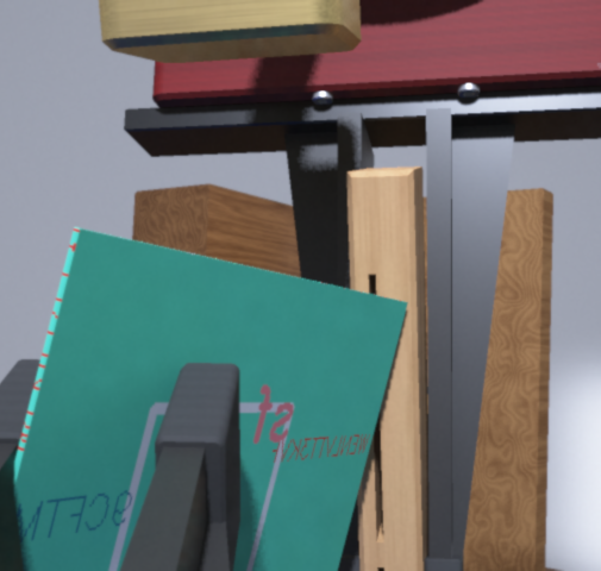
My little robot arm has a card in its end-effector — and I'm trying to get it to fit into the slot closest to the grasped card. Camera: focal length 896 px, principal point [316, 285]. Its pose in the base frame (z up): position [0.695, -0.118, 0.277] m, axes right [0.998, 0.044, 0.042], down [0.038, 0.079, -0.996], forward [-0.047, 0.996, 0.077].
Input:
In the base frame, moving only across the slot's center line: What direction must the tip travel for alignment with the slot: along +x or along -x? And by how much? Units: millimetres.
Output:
+x, 0.4 mm

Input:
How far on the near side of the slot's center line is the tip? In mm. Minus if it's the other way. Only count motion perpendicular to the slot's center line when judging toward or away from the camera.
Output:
-3.7

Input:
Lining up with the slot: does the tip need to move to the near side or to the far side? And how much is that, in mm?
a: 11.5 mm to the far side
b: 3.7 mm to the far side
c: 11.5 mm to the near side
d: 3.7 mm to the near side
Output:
d

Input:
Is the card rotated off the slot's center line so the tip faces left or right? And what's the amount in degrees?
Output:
right, 25°

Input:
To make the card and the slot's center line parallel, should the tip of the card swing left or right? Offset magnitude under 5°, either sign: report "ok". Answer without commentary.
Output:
left

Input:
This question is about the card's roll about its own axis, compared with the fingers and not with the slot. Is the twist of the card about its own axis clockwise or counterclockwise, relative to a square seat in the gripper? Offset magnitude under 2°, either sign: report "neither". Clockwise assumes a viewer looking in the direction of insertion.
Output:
clockwise

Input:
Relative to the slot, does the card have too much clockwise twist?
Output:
Yes.

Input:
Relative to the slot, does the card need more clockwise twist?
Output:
No.

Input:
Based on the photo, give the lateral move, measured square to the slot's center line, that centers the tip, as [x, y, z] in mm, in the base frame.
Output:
[0.4, -0.9, 3.7]

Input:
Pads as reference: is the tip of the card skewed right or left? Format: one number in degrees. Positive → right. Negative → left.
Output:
31

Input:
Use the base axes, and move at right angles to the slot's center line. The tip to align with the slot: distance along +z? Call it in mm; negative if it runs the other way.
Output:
3.7

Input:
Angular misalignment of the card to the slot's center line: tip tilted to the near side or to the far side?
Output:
far side

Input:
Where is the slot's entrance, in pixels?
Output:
[376, 411]

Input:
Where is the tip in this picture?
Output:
[370, 438]

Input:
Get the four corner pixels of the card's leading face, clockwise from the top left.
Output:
[402, 308], [406, 309], [338, 566], [334, 565]

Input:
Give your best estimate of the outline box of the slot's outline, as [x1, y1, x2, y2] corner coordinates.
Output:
[368, 278, 383, 538]

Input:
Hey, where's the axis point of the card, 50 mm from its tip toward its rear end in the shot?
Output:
[213, 450]

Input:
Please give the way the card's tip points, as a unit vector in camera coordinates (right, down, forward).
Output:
[0.50, 0.11, 0.86]

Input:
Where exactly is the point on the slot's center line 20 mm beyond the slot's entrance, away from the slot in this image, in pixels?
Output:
[365, 443]

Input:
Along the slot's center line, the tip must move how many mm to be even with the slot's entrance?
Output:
5.4 mm

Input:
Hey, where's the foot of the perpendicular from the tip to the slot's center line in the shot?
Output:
[373, 419]
